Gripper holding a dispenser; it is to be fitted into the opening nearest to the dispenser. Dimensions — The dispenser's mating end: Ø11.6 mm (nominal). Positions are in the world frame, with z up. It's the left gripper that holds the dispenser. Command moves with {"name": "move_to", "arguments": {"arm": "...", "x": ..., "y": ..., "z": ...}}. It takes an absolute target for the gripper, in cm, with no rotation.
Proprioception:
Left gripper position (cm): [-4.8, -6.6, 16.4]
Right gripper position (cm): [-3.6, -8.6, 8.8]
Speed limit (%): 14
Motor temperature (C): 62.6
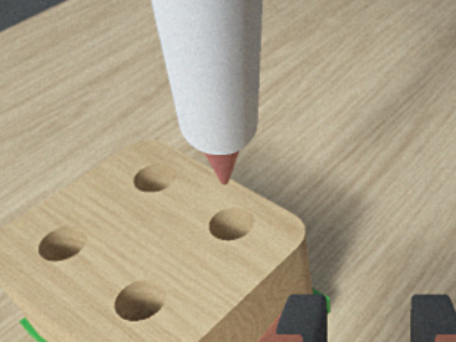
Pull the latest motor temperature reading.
62.6 C
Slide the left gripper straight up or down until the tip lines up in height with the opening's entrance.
{"name": "move_to", "arguments": {"arm": "left", "x": -4.8, "y": -6.6, "z": 15.2}}
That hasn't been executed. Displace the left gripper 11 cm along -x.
{"name": "move_to", "arguments": {"arm": "left", "x": -15.8, "y": -6.6, "z": 16.4}}
